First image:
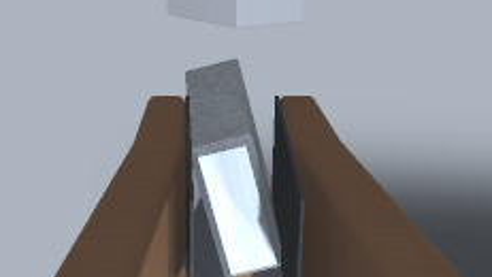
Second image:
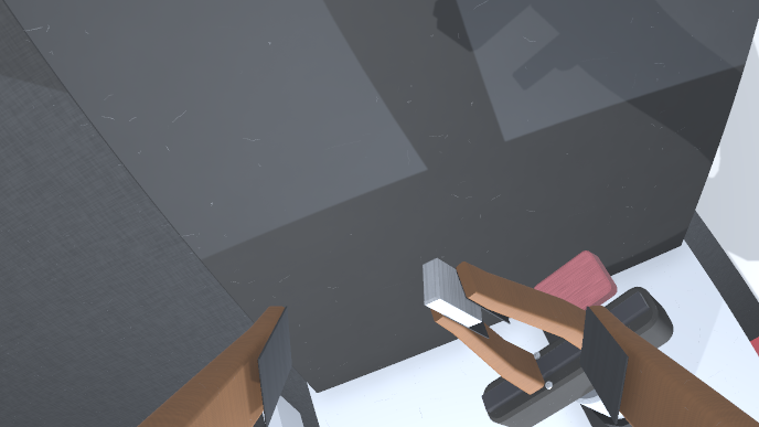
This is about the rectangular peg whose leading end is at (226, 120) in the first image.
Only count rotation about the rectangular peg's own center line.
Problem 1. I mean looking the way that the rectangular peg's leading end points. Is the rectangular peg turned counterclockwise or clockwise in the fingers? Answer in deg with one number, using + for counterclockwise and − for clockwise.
15

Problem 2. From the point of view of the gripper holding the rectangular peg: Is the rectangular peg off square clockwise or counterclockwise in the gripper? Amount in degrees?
Counterclockwise, 15°

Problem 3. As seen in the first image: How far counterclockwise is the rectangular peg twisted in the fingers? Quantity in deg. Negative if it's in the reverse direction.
15

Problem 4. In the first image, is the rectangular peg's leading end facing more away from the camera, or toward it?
Away
